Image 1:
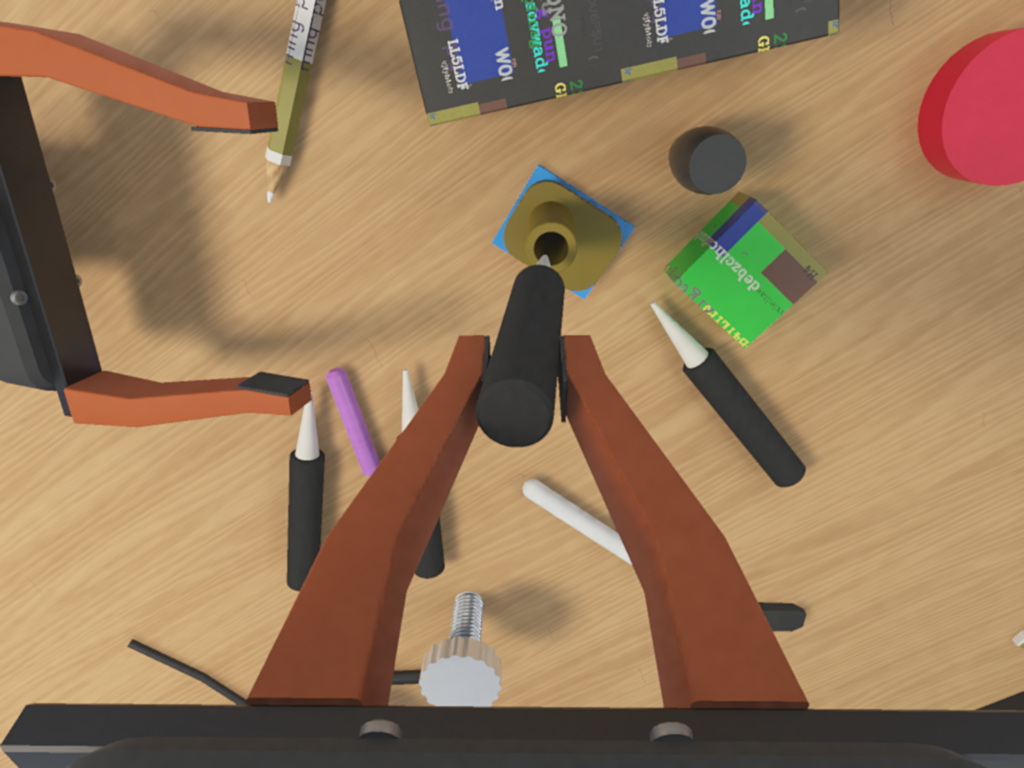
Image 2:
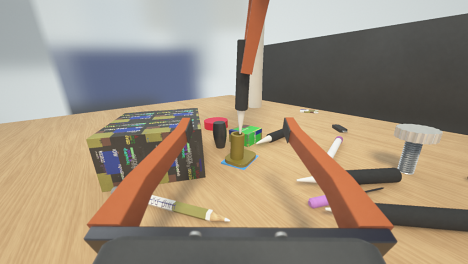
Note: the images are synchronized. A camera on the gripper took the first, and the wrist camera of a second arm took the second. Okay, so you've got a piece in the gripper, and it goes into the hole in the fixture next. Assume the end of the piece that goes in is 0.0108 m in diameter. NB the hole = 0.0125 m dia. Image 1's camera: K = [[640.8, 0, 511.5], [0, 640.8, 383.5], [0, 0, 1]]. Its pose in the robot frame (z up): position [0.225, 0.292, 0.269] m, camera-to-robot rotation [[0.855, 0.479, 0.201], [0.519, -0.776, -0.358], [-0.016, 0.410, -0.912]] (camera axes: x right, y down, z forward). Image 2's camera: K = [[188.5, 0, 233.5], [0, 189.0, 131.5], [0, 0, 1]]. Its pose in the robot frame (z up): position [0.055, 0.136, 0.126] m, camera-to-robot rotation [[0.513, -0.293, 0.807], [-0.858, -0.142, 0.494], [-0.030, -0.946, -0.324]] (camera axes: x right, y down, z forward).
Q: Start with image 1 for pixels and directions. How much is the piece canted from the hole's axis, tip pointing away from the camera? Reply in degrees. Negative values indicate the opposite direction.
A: 0
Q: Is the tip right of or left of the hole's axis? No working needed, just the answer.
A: Left
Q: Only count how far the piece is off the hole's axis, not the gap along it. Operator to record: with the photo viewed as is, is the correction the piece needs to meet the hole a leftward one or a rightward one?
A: Rightward
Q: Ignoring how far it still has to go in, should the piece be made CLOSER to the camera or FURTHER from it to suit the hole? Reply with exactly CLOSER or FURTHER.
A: CLOSER
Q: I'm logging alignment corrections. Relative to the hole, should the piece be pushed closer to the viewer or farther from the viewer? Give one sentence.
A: It should be pushed closer to the viewer.
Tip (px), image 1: [545, 257]
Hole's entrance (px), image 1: [551, 248]
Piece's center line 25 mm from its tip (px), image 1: [540, 280]
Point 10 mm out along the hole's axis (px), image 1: [551, 256]
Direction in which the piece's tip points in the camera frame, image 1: [0.10, -0.46, 0.88]
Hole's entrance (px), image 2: [237, 133]
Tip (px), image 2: [240, 133]
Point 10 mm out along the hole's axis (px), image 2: [238, 126]
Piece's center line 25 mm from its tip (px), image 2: [240, 115]
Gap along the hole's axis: 1.1 mm
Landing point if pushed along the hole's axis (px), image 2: [240, 134]
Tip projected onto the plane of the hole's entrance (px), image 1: [545, 256]
